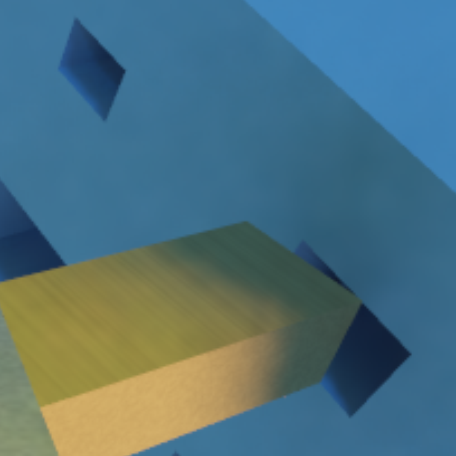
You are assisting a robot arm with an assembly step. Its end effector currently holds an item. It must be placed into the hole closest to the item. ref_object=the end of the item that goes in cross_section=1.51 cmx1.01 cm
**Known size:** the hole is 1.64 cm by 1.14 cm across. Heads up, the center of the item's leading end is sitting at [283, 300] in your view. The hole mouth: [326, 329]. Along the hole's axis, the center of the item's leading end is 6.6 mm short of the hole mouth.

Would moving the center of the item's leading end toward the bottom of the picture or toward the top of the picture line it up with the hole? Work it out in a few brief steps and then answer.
Tip at [283, 300], hole at [326, 329]
Gap along the axis ≈ 6.6 mm
Pushed straight in, it lands at [327, 283]
Its miss has a component of 42.2 px toward the top of the picture
Scale that way ≈ 9.47 px/mm
Offset = 42.2 / 9.47 = 4.5 mm
So: Down
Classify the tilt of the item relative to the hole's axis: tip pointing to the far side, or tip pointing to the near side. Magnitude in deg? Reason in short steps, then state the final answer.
Tip at [283, 300]
30 mm back along its center line: [50, 373]
If it were straight, that would be at [43, 388]
The difference has a component of 11.7 px to the near side
At about 5.8 px/mm, that's 11.7 / 5.8 = 2.0 mm
Its back end leans asin(2.0 / 30) = 4° that way, so its tip points to the far side
So: 4 degrees to the far side
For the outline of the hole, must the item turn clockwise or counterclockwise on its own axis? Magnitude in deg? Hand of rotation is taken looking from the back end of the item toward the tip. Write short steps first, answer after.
Across its tip, its midline runs from [230, 261] to [340, 342]
Matched to the hole, that would run from [237, 249] to [332, 355]
So it's rolled about 13° counterclockwise
So: 13 degrees clockwise
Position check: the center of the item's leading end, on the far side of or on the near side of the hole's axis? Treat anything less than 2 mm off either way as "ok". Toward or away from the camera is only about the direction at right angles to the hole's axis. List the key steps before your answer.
Tip at [283, 300], hole at [326, 329]
Gap along the axis ≈ 6.6 mm
Pushed straight in, it lands at [327, 283]
Its miss has a component of 19.0 px to the near side
Scale that way ≈ 7.48 px/mm
Offset = 19.0 / 7.48 = 2.5 mm
So: Near side
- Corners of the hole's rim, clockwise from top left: [302, 239], [411, 354], [350, 418], [254, 308]
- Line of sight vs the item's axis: 41 degrees
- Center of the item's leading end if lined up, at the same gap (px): [282, 346]
